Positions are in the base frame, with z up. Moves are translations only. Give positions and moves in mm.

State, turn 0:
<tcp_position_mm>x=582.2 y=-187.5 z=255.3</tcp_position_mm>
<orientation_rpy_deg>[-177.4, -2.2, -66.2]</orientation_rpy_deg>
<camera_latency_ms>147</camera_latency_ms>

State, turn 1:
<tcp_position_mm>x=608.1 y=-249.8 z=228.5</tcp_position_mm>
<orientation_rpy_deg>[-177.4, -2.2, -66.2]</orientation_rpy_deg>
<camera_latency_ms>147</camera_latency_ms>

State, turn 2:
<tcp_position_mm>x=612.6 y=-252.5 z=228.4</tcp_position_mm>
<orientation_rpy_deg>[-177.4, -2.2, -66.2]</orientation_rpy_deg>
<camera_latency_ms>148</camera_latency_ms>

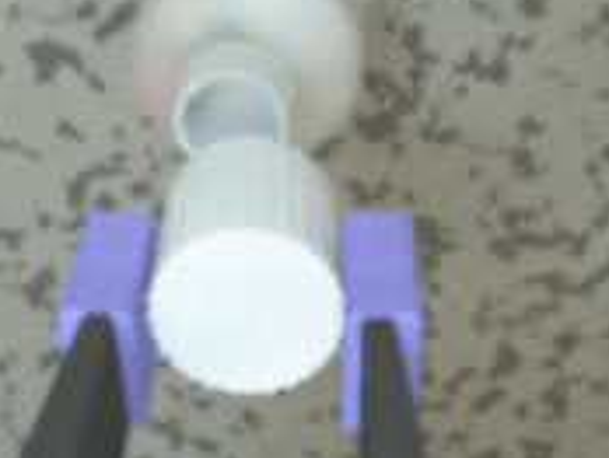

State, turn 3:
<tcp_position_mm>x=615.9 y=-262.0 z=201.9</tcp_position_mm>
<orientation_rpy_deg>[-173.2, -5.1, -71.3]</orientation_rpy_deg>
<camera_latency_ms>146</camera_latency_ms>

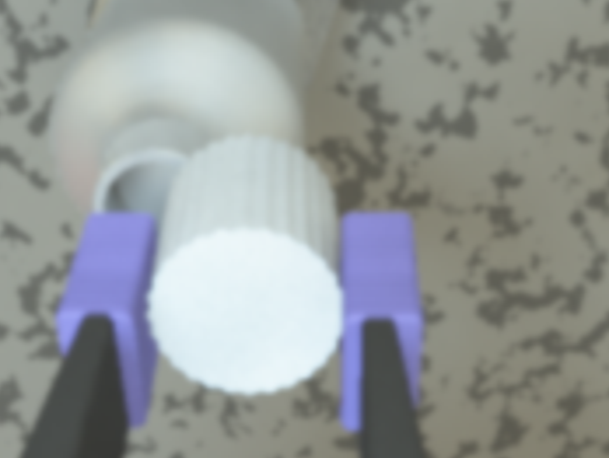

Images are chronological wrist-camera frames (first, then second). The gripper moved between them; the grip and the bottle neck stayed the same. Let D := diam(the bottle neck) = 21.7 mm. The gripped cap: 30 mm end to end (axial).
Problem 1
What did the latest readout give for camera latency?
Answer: 146 ms
